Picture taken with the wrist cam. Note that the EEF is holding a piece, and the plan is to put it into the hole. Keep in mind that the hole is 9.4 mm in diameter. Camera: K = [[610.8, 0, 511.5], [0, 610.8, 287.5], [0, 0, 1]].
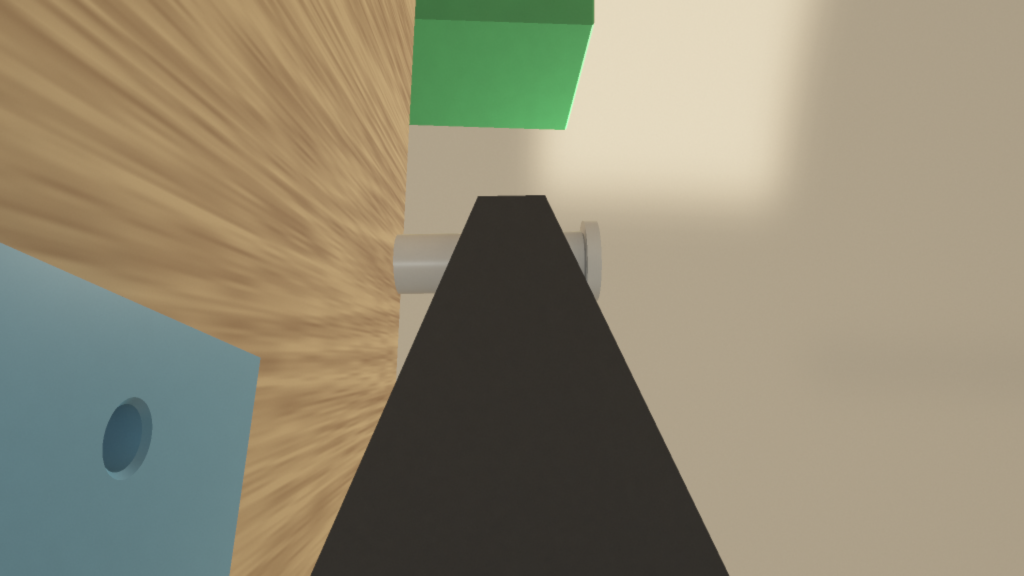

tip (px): (399, 264)
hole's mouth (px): (128, 437)
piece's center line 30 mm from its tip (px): (594, 260)
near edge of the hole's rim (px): (107, 442)
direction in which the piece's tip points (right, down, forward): [-1.00, 0.02, 0.00]
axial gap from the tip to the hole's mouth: 35.9 mm
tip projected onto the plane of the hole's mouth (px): (164, 257)

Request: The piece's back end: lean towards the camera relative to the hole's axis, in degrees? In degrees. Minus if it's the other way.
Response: 1

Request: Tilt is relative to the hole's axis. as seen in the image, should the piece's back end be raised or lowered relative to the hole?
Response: it should be lowered.

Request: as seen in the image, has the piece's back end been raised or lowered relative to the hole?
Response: it's been raised.

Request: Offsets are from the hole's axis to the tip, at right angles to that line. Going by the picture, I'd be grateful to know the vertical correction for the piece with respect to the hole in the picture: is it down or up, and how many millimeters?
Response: Down, 26.6 mm

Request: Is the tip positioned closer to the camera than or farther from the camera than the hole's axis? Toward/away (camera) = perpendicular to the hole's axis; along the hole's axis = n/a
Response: farther

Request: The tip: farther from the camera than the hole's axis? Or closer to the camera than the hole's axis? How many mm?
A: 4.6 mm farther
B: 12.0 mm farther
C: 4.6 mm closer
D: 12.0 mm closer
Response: A
